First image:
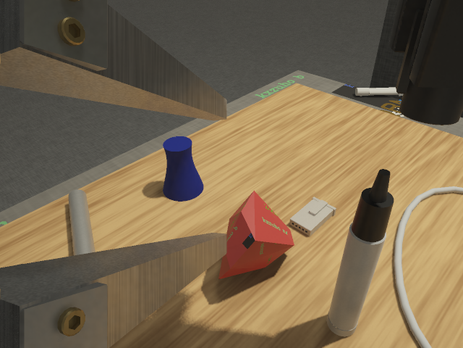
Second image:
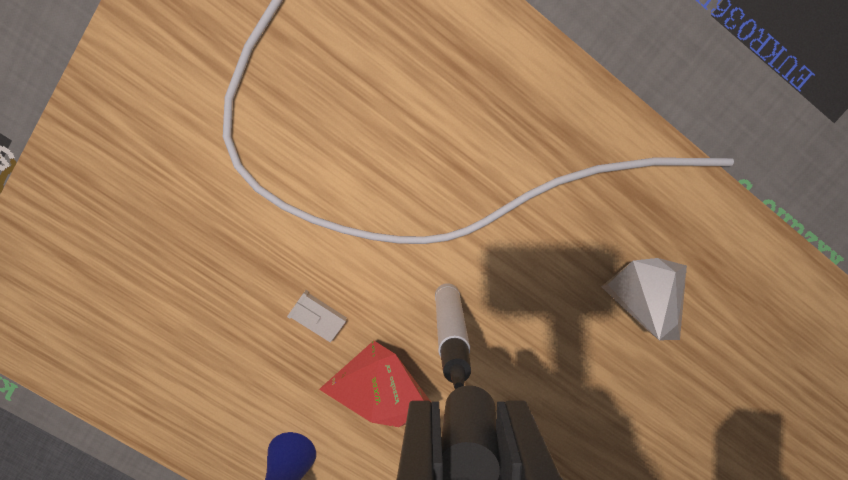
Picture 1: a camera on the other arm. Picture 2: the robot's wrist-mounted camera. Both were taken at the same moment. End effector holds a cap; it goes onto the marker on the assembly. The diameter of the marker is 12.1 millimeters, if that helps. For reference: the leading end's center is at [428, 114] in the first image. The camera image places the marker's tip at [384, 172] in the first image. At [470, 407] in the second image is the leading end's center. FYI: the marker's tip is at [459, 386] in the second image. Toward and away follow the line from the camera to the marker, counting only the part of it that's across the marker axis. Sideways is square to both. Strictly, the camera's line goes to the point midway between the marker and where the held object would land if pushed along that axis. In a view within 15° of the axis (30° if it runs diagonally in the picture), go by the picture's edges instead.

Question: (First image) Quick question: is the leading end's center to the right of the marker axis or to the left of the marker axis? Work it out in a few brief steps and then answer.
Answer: Leading end at [428, 114], marker at [384, 172]
Gap along the axis ≈ 22.4 mm
Pushed straight on, it lands at [407, 176]
Its miss has a component of 22.9 px to the right
Scale that way ≈ 3.32 px/mm
Offset = 22.9 / 3.32 = 6.9 mm
Answer: right
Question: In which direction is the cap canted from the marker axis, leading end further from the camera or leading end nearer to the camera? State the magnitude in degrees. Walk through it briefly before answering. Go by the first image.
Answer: Leading end at [428, 114]
10 mm back along its center line: [439, 80]
If it were straight, that would be at [439, 81]
The difference has a component of 1.5 px further from the camera
At about 1.33 px/mm, that's 1.5 / 1.33 = 1.1 mm
Its rear end leans asin(1.1 / 10) = 6° that way, so its leading end points nearer to the camera
Answer: 6° nearer
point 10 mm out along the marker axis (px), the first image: [391, 146]
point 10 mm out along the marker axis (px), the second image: [461, 402]
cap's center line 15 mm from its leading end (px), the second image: [469, 437]
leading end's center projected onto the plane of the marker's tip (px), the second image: [464, 370]
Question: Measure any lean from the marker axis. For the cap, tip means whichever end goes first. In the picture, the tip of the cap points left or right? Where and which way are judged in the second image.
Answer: right
